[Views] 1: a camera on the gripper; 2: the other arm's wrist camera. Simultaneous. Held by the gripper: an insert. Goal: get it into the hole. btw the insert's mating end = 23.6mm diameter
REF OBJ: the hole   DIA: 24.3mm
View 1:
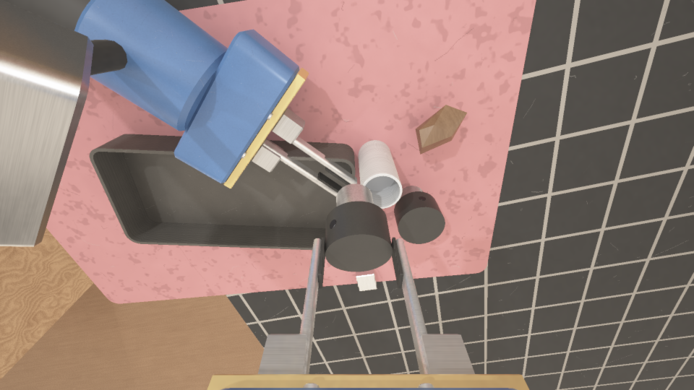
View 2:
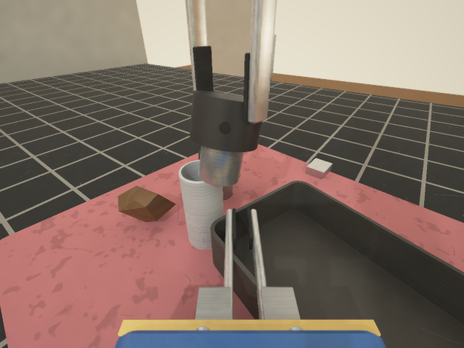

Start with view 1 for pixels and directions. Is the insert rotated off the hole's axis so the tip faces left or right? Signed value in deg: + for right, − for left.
0
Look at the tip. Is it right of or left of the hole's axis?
Left
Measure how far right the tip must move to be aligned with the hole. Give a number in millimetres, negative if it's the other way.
+18.3
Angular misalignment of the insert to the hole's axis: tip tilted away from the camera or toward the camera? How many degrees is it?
Toward, 14 deg
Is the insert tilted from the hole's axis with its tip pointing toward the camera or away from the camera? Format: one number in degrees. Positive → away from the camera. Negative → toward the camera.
-14
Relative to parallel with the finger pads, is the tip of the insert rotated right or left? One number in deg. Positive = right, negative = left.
-2
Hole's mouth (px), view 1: [381, 192]
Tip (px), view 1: [354, 196]
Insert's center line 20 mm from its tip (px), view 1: [356, 219]
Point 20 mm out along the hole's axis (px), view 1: [385, 209]
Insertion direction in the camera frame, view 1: [0.00, -0.52, 0.85]
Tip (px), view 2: [218, 177]
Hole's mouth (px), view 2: [200, 170]
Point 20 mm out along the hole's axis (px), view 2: [197, 141]
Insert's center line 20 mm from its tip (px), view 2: [223, 144]
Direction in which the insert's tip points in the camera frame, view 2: [-0.15, 0.91, 0.38]
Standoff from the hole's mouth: 3.6 mm
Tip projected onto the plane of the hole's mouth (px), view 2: [218, 182]
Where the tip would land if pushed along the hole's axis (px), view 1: [354, 193]
